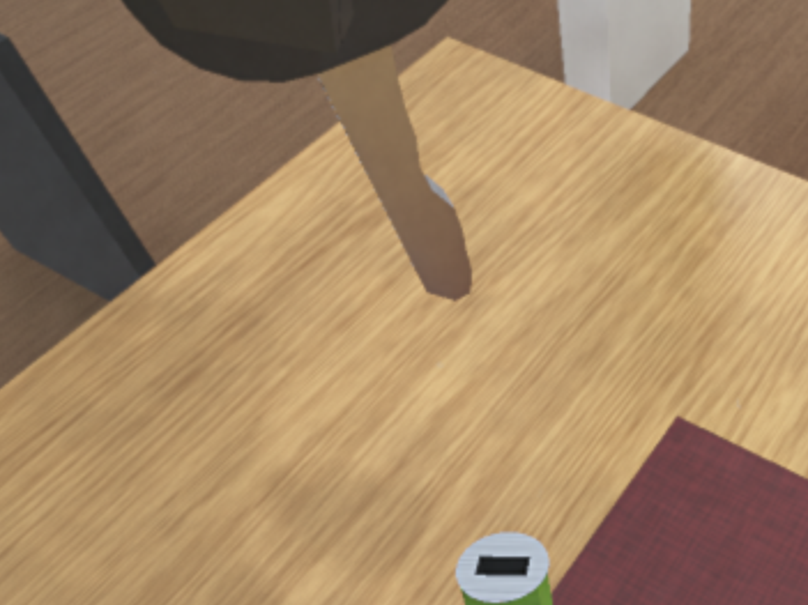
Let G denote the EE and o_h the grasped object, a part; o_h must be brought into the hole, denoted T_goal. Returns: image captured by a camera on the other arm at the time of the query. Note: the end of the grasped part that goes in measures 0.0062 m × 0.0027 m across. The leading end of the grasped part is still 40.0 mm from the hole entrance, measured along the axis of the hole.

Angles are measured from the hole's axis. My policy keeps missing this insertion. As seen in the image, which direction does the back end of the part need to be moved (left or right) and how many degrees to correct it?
Right, 9 degrees

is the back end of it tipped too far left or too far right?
left

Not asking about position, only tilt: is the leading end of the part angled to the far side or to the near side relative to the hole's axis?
Far side

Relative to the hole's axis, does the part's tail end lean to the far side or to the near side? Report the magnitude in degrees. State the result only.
Near side, 20 deg

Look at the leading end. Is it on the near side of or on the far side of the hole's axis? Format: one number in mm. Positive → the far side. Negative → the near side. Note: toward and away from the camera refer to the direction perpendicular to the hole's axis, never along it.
3.7

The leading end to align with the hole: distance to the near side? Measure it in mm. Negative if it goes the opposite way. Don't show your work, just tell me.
3.7

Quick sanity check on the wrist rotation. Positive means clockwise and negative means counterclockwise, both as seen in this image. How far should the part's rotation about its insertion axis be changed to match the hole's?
30°
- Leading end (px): [457, 288]
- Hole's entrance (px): [502, 566]
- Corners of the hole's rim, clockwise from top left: [479, 556], [530, 556], [526, 576], [474, 575]
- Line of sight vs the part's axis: 40 deg
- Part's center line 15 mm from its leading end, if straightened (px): [430, 150]
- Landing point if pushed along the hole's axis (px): [507, 544]
